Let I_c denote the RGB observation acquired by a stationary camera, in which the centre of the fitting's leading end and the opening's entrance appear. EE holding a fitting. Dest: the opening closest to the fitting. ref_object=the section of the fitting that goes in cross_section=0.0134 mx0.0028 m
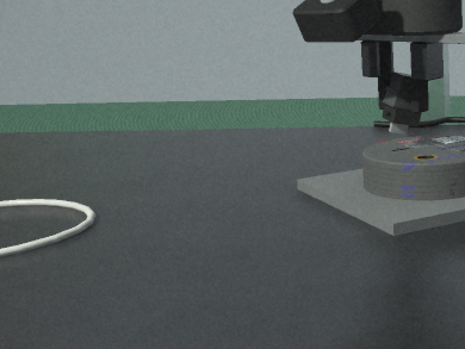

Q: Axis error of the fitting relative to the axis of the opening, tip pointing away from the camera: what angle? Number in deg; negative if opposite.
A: -2

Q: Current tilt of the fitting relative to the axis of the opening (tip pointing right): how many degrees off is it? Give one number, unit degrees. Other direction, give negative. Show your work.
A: Tip at [397, 132]
30 mm back along its center line: [406, 92]
If it were straight, that would be at [396, 91]
The difference has a component of 10.7 px right
At about 1.42 px/mm, that's 10.7 / 1.42 = 7.5 mm
Its top leans asin(7.5 / 30) = 14° that way, so its tip points left
Answer: -14

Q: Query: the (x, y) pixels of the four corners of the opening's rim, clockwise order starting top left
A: [391, 150], [408, 147], [410, 148], [393, 151]

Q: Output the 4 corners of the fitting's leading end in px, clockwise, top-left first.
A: [389, 131], [404, 133], [406, 134], [390, 132]

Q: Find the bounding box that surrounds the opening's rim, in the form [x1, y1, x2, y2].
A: [391, 147, 410, 151]

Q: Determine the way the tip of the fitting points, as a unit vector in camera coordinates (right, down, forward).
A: [-0.22, 0.96, 0.15]

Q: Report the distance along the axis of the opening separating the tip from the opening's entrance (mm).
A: 12.3 mm

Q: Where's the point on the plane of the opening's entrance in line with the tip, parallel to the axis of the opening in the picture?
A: [398, 149]
